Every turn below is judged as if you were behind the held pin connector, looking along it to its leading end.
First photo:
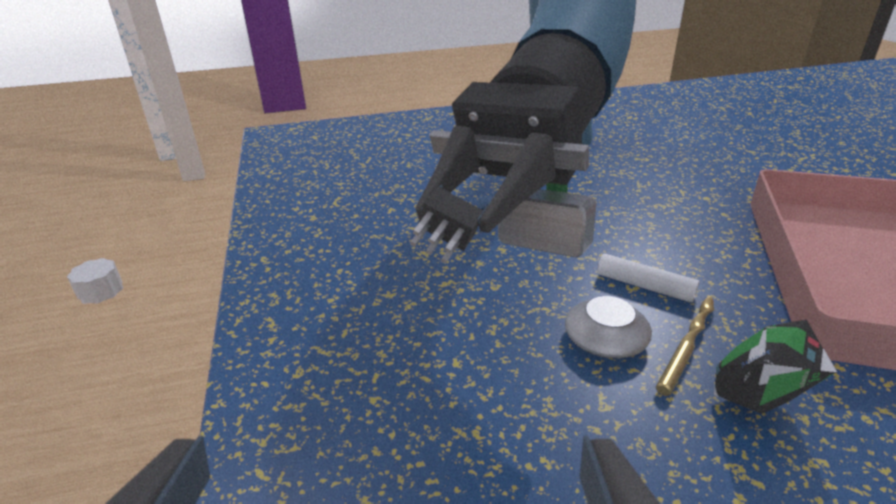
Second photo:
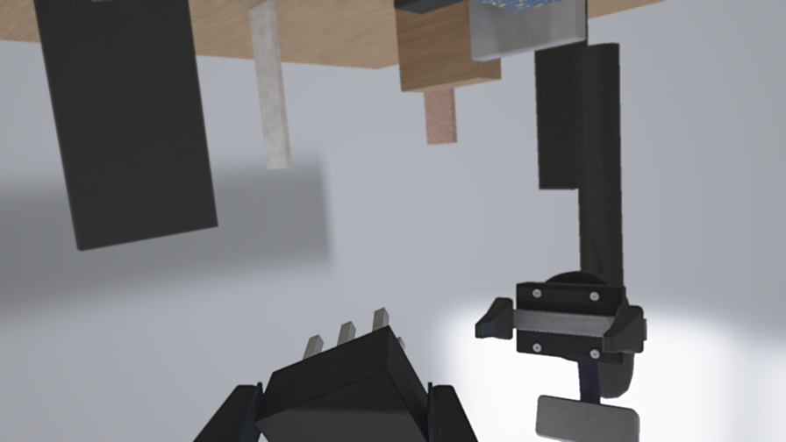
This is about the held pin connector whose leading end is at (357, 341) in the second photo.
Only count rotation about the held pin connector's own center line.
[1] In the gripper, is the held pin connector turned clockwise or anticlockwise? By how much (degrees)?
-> 26 deg anticlockwise
